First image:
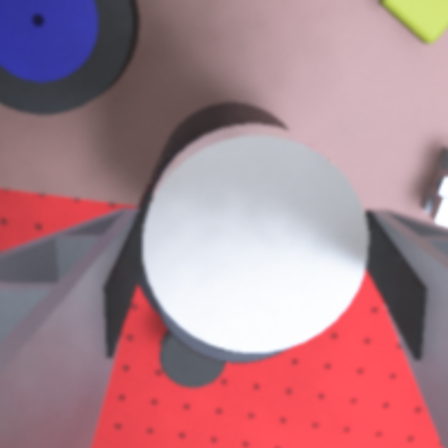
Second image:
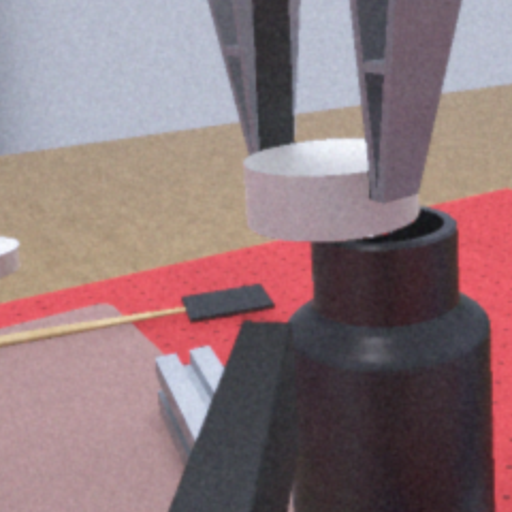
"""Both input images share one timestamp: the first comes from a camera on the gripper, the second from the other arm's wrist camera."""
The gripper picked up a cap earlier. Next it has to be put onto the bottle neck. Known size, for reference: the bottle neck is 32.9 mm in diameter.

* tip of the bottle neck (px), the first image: (239, 285)
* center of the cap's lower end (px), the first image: (251, 226)
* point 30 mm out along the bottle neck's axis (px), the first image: (243, 351)
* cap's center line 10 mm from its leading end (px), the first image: (254, 242)
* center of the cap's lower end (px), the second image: (333, 216)
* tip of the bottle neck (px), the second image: (383, 223)
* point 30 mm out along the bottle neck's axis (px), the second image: (378, 89)
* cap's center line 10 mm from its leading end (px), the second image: (331, 170)
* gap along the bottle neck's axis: 0.0040 m
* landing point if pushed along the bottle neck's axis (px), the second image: (334, 234)
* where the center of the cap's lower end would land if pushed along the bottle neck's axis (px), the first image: (250, 221)
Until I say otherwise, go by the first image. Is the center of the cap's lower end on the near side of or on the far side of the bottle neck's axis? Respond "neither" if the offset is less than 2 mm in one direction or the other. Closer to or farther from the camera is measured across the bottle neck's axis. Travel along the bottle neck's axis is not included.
near side
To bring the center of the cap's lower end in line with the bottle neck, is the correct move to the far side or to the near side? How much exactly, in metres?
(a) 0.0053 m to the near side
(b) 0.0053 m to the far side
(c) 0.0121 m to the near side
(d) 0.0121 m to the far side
d
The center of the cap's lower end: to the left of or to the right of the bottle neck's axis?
right
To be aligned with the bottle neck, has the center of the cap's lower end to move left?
yes
